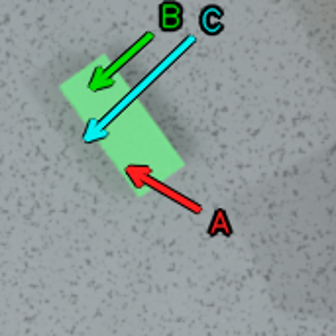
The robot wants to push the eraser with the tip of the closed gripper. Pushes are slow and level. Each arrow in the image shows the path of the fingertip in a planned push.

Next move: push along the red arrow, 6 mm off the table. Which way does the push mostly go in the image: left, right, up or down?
left

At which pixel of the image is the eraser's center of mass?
(121, 126)

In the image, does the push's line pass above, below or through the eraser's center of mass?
Below it

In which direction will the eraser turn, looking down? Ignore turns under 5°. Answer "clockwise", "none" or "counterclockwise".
clockwise
